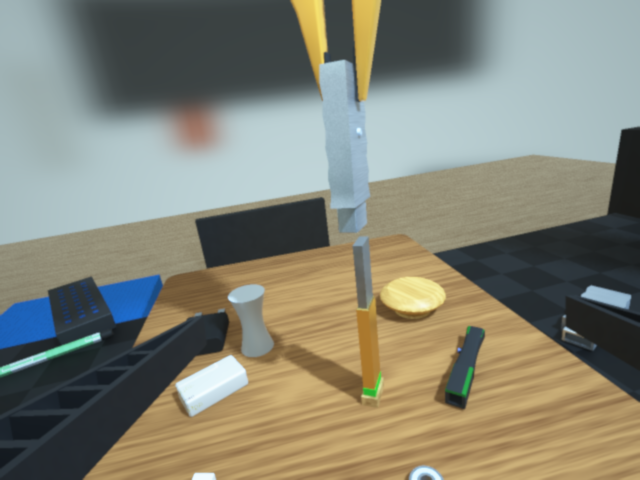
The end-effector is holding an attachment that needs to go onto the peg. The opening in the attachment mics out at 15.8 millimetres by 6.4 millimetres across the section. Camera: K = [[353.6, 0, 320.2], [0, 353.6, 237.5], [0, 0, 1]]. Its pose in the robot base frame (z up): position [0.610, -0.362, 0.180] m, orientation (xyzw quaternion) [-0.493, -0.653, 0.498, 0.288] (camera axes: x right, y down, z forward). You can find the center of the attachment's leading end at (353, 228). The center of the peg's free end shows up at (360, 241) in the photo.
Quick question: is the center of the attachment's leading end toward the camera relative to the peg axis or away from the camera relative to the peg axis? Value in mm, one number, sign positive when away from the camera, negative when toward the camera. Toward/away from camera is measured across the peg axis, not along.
-7.9
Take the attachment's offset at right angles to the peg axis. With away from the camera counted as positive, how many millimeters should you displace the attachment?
7.9 mm
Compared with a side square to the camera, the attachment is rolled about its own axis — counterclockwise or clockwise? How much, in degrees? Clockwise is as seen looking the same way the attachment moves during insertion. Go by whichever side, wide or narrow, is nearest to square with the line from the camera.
18° clockwise
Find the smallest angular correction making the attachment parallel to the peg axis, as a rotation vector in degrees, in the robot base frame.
[0, 4, 0]
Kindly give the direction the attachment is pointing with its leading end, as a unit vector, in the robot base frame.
[0.07, 0.00, -1.00]
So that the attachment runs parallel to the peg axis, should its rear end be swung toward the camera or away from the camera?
toward
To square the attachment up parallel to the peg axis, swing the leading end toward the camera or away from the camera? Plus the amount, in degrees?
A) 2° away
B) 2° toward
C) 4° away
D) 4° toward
C
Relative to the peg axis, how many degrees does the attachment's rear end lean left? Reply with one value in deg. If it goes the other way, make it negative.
-1
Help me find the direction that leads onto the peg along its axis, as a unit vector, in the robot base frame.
[0.00, 0.00, -1.00]
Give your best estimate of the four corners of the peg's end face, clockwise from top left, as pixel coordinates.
(359, 236), (368, 236), (362, 246), (352, 245)
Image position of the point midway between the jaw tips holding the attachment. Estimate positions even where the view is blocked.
(344, 103)
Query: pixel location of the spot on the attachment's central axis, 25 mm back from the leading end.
(350, 180)
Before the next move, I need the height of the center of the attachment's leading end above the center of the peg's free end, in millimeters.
10.7
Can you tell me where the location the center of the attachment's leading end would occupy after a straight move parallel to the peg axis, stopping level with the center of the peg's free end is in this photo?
(355, 246)
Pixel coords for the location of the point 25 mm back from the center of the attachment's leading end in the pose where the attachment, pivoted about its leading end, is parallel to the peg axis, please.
(349, 180)
